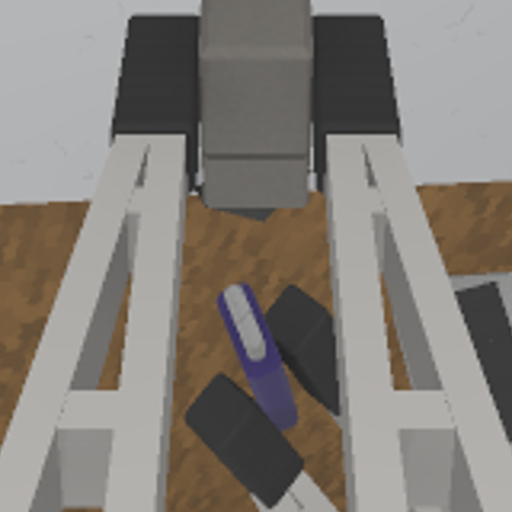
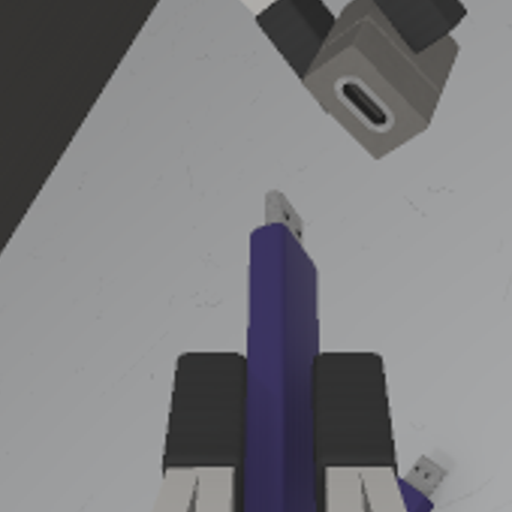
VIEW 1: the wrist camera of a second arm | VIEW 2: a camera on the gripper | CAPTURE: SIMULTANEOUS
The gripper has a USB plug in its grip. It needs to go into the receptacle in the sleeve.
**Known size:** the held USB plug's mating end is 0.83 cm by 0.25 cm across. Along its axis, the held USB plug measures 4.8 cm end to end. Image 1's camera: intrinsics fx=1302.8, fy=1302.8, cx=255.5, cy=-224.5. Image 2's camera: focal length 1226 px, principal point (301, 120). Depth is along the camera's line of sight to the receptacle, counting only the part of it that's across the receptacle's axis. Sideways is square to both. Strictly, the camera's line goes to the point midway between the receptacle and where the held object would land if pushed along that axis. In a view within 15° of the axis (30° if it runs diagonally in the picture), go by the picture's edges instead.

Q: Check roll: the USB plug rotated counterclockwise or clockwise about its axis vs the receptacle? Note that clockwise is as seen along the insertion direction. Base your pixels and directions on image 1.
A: Clockwise
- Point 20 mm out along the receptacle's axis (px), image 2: (326, 182)
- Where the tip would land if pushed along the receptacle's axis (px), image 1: (241, 167)
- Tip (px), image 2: (284, 208)

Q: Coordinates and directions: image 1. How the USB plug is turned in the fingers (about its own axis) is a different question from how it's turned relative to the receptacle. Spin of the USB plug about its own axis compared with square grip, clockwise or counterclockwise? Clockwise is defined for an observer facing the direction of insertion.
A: Counterclockwise

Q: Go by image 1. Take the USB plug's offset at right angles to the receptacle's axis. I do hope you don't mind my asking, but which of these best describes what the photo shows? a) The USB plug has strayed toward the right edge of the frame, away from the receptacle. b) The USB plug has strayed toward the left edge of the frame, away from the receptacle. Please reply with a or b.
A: b

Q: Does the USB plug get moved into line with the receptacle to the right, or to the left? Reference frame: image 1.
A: right
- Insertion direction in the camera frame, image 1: [0.00, -0.83, -0.56]
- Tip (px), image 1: (242, 315)
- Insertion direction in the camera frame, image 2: [0.30, -0.55, 0.78]
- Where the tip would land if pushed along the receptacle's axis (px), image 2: (342, 94)
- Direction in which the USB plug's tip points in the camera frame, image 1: [-0.09, -0.59, -0.81]
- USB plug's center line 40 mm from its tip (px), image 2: (284, 486)

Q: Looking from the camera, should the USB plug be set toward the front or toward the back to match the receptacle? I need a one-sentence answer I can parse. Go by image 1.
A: It should be set toward the back.

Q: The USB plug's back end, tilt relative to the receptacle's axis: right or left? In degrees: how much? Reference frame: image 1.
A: Right, 5 deg
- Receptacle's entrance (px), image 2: (364, 104)
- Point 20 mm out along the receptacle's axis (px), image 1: (255, 253)
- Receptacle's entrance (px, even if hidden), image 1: (255, 145)

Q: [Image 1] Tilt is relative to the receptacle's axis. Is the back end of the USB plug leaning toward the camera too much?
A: No

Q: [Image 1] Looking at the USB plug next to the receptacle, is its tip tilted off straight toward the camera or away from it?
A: Its tip is tilted off toward the camera.
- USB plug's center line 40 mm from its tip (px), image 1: (268, 382)

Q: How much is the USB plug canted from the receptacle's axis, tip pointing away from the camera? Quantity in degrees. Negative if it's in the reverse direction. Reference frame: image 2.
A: -4

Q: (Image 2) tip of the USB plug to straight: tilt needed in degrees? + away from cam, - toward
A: +4°
